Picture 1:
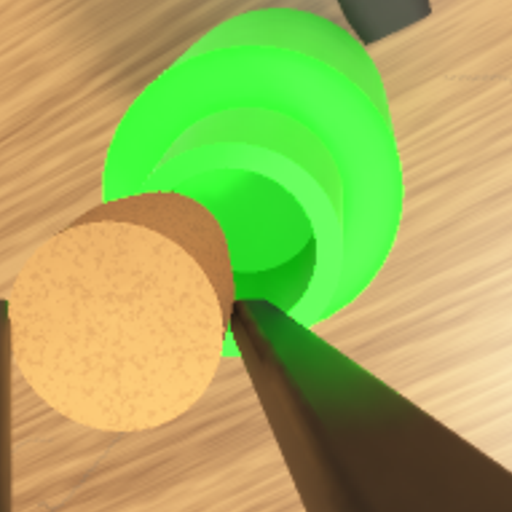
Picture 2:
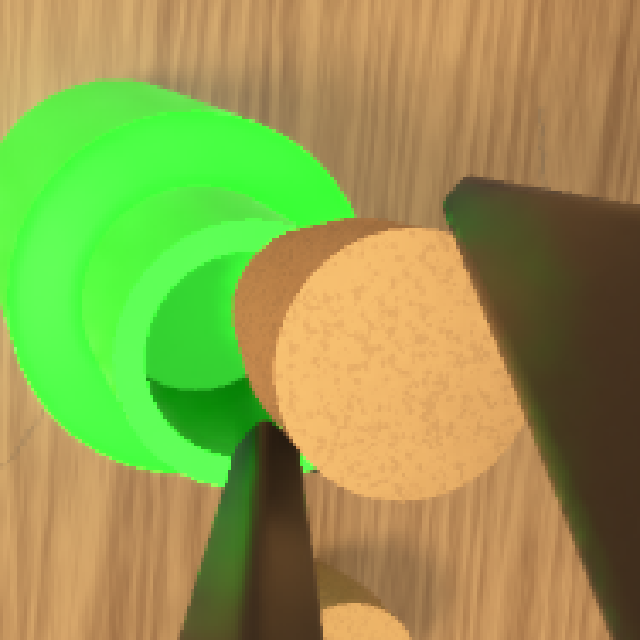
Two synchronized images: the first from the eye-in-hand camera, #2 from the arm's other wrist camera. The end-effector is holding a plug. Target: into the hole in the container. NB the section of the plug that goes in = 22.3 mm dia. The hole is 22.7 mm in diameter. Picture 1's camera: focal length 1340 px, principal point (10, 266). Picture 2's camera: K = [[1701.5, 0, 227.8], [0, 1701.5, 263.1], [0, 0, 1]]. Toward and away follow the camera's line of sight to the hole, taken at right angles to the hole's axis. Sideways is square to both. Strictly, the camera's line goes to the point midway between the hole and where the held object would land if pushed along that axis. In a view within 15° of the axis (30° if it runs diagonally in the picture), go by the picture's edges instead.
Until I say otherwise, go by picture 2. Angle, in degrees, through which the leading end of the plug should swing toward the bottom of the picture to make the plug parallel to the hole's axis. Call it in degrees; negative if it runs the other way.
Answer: -2
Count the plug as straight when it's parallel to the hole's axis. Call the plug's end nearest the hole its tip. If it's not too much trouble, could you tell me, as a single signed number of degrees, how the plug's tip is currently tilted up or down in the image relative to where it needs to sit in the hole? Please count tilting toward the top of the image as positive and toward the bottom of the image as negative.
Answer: -2°
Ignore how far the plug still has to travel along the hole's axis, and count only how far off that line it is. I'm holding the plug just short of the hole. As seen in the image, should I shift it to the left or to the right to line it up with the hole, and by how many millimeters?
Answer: To the left, 5.4 mm
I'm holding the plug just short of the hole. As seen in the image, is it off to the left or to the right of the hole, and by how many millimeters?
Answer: To the right, 5.4 mm
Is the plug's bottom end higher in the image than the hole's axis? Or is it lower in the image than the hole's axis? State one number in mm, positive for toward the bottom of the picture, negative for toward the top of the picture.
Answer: -6.1
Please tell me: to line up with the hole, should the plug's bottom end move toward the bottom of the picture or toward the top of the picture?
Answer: Down
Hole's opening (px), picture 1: (229, 251)
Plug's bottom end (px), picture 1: (162, 255)
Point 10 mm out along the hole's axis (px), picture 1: (223, 271)
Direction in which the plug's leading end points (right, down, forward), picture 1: [0.27, -0.25, 0.93]
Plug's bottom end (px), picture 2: (313, 309)
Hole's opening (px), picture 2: (249, 355)
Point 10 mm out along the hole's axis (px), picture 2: (268, 376)
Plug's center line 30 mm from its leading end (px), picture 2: (400, 361)
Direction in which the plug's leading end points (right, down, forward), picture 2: [-0.20, -0.12, 0.97]
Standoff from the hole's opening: 6.7 mm
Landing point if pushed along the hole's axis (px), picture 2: (298, 297)
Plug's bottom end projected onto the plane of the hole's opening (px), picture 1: (168, 243)
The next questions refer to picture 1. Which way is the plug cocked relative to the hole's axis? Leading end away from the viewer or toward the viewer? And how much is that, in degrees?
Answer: Toward, 1°
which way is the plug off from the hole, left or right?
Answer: left
